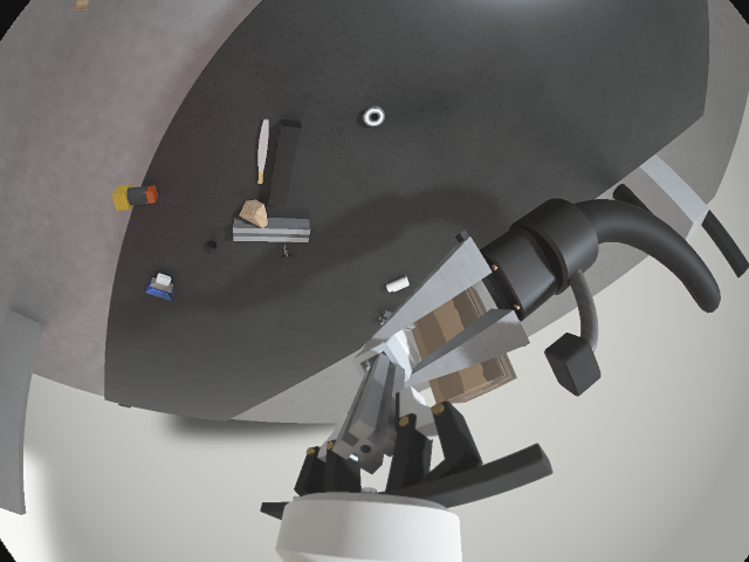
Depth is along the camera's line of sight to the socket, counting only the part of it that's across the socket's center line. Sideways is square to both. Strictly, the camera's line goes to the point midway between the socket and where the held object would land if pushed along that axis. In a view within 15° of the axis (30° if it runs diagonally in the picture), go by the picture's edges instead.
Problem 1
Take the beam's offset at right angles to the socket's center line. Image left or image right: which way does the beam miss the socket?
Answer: Image right
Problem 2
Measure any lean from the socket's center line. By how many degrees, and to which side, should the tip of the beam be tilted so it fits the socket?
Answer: 7° to the right
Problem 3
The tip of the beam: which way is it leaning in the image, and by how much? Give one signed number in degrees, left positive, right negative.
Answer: 7°
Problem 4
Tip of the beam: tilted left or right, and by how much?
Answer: Left by 7°
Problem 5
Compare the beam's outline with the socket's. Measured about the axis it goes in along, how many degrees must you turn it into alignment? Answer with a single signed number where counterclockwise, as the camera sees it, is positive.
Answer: -22 degrees
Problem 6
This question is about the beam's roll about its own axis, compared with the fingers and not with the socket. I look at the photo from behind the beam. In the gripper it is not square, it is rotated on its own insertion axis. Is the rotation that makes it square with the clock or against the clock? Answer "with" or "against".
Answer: with
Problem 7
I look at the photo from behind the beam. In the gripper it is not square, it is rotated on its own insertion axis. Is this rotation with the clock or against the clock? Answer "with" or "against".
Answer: against
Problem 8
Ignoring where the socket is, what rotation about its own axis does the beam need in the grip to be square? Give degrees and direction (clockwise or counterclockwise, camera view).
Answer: 22° clockwise
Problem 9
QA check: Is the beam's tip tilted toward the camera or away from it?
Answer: The tip is tilted 12° away from the camera.
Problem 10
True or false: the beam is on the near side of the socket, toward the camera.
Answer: True
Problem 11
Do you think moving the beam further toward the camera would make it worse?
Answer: Yes
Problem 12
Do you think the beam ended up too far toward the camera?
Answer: Yes
